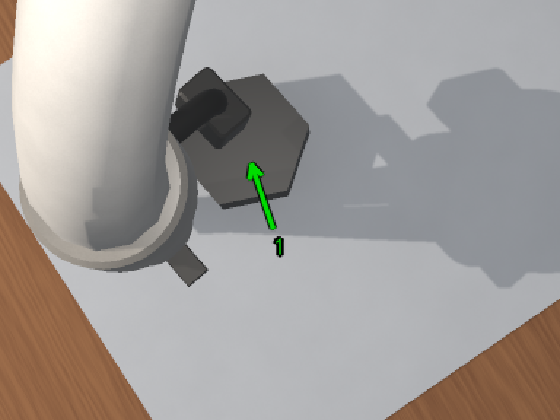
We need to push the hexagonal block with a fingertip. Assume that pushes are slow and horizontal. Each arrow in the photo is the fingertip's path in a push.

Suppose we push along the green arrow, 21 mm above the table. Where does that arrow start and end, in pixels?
From (272, 227) to (251, 165)

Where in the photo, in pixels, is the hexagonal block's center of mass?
(243, 142)

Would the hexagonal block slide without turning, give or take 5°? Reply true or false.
true
